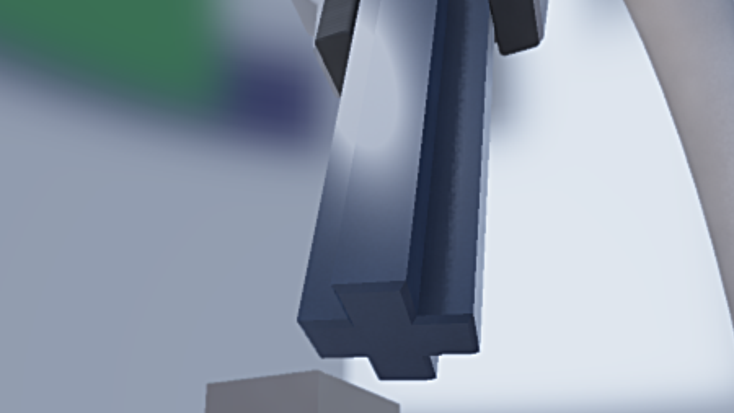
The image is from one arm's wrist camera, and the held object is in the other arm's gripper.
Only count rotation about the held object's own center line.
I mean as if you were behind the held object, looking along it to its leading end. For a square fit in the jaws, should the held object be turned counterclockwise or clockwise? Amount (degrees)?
Clockwise, 8°
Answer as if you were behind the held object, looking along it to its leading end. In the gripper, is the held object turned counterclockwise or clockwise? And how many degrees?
Counterclockwise, 8°
